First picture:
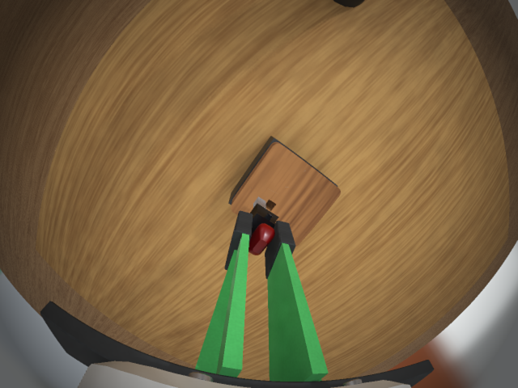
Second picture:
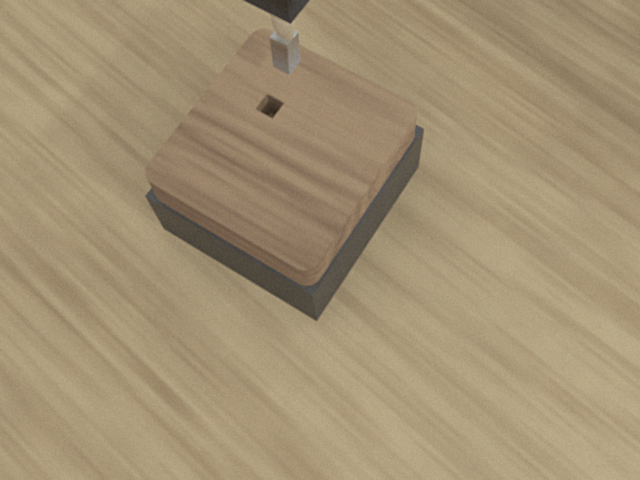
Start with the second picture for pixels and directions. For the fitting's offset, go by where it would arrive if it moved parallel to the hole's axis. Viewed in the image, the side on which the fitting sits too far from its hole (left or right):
Right

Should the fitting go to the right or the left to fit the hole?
It should go to the left.

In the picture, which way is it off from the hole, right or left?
right

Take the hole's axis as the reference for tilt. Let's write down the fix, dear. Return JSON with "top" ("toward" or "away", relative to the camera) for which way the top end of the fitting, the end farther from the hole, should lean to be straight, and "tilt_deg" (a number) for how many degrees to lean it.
{"top": "toward", "tilt_deg": 2}

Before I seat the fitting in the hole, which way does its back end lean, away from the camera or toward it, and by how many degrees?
Away from the camera, by 2 degrees.

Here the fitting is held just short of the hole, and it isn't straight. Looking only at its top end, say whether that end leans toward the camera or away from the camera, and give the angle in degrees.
Away from the camera, 2°

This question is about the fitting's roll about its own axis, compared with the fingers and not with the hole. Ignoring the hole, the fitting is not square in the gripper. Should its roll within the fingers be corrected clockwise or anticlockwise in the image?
Anticlockwise

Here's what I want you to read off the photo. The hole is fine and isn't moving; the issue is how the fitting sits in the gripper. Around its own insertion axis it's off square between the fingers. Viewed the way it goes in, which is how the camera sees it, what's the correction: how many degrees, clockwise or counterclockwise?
18 degrees counterclockwise

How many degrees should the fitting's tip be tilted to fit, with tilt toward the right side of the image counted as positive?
2°

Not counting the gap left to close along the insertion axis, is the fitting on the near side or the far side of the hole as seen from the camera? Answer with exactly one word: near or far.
far

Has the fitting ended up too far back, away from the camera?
Yes
